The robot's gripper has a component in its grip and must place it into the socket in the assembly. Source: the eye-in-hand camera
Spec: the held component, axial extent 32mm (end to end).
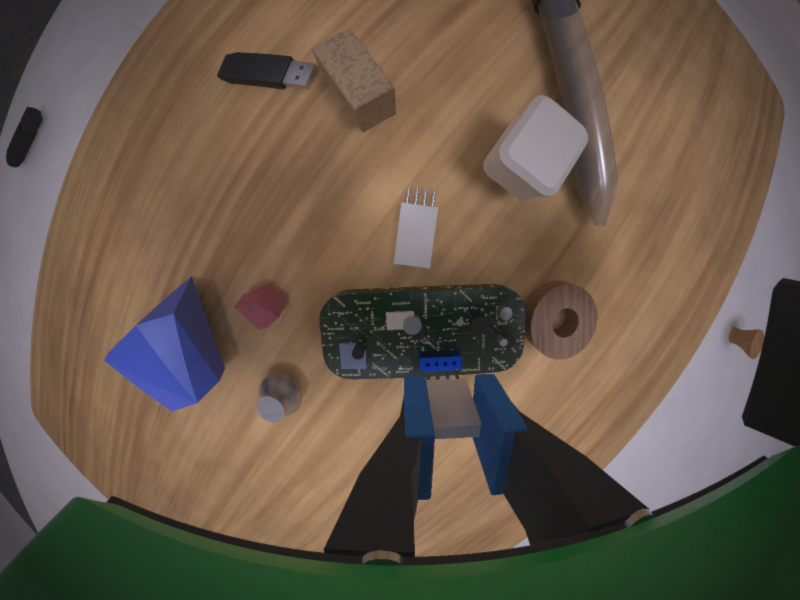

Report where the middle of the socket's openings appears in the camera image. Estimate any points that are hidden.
(441, 364)
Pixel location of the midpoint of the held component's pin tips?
(441, 374)
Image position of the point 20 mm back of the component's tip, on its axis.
(449, 407)
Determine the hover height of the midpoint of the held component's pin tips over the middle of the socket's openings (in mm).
10
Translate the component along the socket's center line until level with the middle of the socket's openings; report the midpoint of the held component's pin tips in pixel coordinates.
(438, 363)
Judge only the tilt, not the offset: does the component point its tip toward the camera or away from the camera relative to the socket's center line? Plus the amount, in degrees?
7° toward
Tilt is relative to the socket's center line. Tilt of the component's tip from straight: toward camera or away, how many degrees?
Toward, 7°
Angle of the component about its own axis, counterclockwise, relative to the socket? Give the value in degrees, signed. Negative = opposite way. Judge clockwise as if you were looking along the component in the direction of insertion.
-2
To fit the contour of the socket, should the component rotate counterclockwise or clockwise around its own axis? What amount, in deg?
2° counterclockwise
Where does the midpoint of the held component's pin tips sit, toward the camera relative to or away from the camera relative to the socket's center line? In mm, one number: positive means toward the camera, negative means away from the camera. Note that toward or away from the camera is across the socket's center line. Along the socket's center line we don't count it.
1
